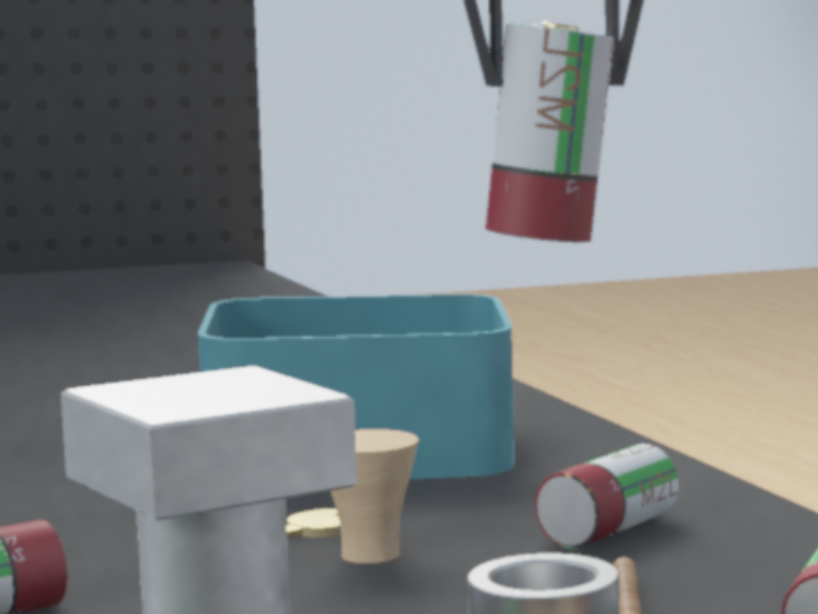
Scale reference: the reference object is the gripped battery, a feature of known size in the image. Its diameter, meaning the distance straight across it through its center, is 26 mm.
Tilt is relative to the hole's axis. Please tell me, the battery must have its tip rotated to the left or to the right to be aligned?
To the right.
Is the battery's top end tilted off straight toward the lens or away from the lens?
Away from the lens, 2.3 degrees.
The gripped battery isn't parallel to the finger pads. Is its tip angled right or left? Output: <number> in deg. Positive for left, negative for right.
7.2
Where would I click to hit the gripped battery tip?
[538, 236]
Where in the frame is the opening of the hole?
[543, 574]
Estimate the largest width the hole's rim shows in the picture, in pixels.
105
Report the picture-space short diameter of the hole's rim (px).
30
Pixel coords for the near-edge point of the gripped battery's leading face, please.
[538, 240]
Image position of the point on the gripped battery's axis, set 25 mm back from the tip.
[549, 133]
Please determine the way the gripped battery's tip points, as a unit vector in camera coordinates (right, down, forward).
[-0.13, 0.98, 0.15]
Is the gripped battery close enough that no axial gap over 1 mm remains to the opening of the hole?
No
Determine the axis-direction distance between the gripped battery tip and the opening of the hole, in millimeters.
86.0
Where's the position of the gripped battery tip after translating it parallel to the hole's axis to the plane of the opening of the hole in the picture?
[543, 574]
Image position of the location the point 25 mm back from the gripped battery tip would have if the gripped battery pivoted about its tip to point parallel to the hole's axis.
[536, 133]
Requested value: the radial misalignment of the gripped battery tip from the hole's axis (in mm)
0.1
